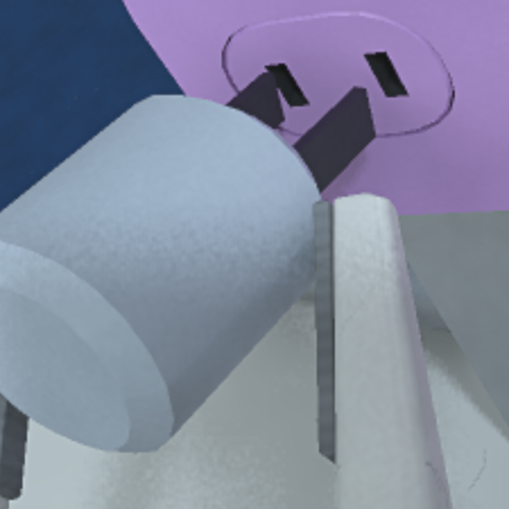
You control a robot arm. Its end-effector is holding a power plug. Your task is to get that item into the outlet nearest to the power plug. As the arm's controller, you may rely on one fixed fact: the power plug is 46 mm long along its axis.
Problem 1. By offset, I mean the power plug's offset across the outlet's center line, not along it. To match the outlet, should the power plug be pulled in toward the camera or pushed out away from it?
Pushed out
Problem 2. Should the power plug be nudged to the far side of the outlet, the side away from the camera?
Yes
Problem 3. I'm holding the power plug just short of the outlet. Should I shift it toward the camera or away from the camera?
I should shift it away from the camera.
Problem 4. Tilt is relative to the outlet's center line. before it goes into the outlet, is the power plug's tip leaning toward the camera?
no
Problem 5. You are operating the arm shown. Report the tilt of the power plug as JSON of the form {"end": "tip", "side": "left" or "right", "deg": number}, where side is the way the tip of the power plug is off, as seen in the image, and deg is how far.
{"end": "tip", "side": "right", "deg": 23}
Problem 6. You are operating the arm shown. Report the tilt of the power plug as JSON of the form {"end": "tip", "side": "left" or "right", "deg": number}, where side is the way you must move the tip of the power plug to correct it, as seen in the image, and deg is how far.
{"end": "tip", "side": "left", "deg": 23}
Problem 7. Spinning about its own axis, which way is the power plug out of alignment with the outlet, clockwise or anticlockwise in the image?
It's out clockwise.
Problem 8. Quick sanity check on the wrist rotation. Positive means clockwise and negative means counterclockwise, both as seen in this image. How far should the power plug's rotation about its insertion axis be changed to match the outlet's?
-4°
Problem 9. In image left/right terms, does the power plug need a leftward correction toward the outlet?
No
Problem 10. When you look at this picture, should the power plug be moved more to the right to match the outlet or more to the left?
right
